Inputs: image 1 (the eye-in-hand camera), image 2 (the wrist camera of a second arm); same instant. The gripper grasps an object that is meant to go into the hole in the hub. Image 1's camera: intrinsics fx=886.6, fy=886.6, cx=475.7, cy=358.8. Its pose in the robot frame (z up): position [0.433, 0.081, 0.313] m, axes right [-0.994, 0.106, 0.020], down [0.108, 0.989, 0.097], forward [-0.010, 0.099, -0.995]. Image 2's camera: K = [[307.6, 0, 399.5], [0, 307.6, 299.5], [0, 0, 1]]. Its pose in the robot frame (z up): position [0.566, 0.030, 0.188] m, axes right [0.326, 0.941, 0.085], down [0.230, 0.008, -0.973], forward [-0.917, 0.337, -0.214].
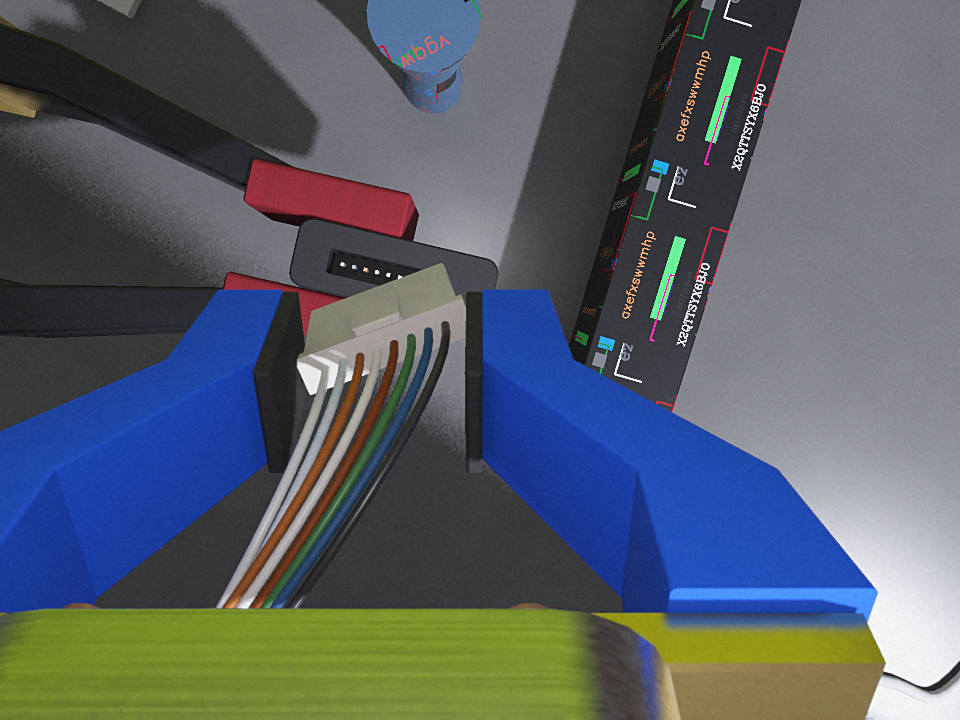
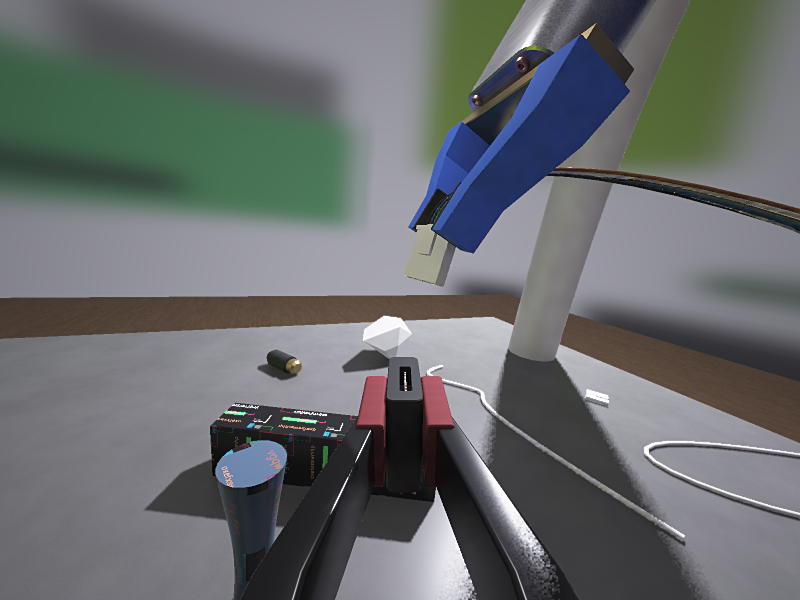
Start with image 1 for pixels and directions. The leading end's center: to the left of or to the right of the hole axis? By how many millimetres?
2.6 mm right

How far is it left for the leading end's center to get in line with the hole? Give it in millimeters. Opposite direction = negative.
2.6

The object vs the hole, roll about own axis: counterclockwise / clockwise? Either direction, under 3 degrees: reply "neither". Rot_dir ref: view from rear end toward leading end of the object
counterclockwise

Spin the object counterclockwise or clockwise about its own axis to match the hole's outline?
clockwise

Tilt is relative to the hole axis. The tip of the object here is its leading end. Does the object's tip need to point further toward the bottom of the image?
Yes

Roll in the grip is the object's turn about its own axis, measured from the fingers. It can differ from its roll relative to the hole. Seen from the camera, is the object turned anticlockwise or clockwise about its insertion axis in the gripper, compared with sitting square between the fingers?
Anticlockwise

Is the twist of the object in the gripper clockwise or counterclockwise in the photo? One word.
counterclockwise

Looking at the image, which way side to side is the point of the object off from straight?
Left

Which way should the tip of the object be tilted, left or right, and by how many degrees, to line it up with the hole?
Right, 4.6 degrees

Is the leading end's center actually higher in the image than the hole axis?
no

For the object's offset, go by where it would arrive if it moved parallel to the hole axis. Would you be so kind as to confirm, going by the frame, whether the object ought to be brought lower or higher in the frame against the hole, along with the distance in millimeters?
Higher, 8.0 mm
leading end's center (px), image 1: (381, 300)
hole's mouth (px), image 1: (382, 272)
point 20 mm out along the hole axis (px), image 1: (375, 264)
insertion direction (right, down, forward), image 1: [-0.04, -0.02, 1.00]
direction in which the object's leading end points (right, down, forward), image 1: [-0.12, -0.33, 0.94]
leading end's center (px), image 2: (422, 281)
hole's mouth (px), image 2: (405, 377)
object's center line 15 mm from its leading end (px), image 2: (432, 247)
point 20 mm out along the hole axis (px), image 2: (405, 335)
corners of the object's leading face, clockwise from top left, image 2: (403, 275), (435, 284), (444, 287), (411, 278)
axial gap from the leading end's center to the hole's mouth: 42.9 mm
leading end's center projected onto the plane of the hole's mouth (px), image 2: (420, 373)
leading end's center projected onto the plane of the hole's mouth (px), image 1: (394, 310)

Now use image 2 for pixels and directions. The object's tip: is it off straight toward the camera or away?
Toward, by 9.8°.
